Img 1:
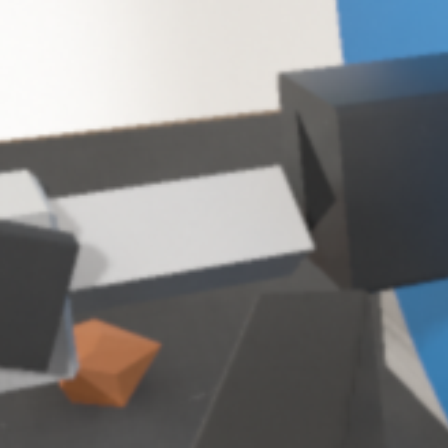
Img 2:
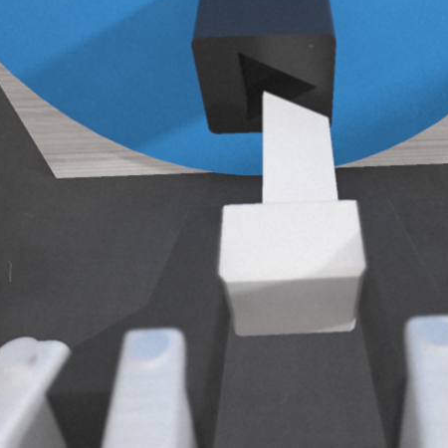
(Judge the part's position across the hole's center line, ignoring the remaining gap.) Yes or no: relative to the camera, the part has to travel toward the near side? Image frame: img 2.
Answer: Yes

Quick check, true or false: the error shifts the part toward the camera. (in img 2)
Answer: False

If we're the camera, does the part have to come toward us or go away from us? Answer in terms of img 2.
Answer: toward us

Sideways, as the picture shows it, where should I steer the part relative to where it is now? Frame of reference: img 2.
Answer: Further left

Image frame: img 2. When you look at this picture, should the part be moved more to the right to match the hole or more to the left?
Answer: left
